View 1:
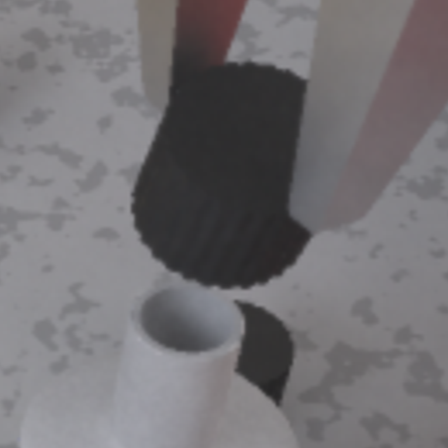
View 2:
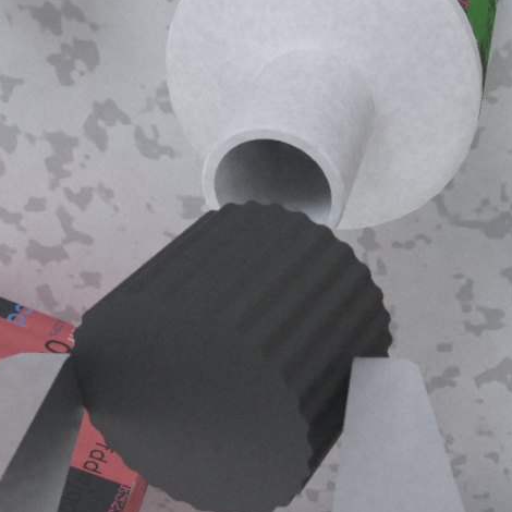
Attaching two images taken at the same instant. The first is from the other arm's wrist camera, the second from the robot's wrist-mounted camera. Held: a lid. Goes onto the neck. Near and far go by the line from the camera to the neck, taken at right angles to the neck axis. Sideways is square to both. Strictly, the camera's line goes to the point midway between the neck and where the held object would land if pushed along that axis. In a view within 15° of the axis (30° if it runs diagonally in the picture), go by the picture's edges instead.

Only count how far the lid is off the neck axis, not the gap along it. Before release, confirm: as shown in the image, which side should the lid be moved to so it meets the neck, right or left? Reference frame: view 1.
Left

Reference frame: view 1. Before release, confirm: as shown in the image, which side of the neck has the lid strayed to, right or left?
Right
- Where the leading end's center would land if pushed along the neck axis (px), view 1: [201, 290]
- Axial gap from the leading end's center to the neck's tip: 10.9 mm
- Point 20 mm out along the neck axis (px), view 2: [203, 336]
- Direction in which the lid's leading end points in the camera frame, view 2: [0.36, -0.52, 0.78]

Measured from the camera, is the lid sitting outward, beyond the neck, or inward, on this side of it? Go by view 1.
Outward
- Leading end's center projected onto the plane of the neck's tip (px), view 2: [310, 236]

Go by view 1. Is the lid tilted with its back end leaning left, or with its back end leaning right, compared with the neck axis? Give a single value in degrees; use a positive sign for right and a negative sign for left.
9

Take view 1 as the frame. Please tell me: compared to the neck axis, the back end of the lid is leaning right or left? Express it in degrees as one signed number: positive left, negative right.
-9
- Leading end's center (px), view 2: [281, 309]
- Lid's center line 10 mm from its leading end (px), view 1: [248, 156]

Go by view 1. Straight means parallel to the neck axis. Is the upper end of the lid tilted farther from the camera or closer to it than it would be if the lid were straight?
closer
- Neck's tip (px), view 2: [272, 193]
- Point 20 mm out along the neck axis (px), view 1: [218, 174]
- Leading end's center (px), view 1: [219, 214]
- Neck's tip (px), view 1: [186, 319]
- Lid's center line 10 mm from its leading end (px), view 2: [213, 384]

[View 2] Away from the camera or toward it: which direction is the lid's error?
Away from the camera.
